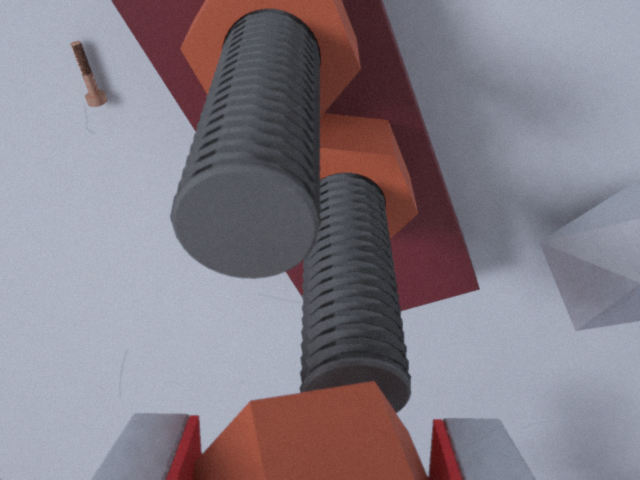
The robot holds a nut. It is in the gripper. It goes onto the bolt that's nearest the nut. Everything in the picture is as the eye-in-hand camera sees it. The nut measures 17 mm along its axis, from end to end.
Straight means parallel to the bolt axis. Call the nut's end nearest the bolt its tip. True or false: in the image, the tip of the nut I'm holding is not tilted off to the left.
False

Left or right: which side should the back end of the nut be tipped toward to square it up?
Left

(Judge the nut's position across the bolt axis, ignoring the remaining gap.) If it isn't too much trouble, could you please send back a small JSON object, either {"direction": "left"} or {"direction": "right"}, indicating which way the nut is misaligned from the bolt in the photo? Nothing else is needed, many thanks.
{"direction": "left"}

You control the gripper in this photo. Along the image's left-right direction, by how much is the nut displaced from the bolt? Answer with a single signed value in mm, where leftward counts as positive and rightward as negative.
+9.2 mm

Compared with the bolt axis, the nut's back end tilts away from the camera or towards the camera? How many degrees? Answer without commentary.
1 degree away
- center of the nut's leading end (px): (302, 449)
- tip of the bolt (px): (356, 397)
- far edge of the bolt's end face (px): (355, 425)
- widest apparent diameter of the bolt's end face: 104 px
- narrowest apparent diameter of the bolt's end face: 60 px
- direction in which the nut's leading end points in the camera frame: [-0.25, -0.63, 0.73]
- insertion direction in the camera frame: [0.01, -0.65, 0.76]

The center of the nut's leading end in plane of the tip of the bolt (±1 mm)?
no
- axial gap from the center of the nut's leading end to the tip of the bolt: 10.0 mm
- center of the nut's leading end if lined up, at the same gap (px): (359, 450)
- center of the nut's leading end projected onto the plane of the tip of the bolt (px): (303, 395)
